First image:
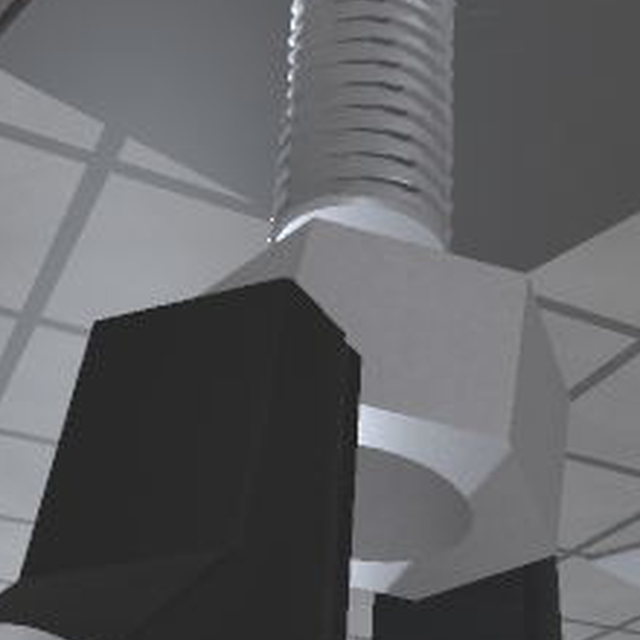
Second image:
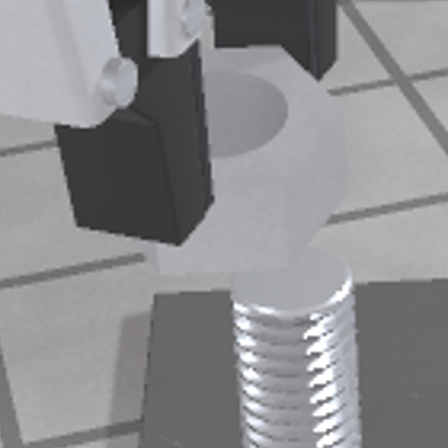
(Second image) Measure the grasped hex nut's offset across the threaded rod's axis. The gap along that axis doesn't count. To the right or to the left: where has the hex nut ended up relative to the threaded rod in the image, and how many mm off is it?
To the left, 7.3 mm
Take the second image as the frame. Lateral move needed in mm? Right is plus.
7.3 mm
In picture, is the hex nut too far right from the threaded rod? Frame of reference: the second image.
No
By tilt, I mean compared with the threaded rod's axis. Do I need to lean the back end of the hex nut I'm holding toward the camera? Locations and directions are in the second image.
No.
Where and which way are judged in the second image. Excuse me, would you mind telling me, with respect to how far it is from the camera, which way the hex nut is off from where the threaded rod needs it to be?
Too near the camera
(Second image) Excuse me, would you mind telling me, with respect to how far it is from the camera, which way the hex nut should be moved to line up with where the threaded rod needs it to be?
Farther from the camera
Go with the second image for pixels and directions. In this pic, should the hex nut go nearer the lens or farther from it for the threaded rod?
Farther
